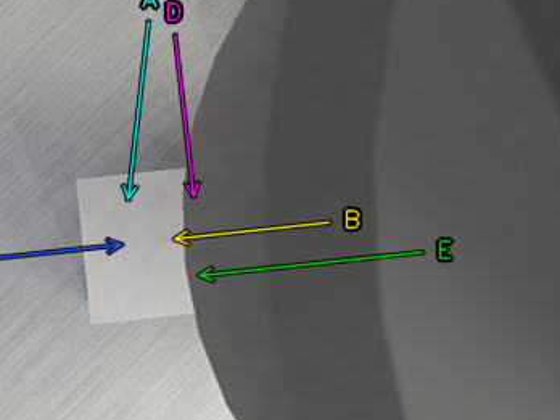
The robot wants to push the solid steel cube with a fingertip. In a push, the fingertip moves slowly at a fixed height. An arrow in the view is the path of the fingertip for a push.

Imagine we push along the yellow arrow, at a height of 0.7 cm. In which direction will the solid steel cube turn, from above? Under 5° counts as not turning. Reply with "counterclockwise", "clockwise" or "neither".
neither
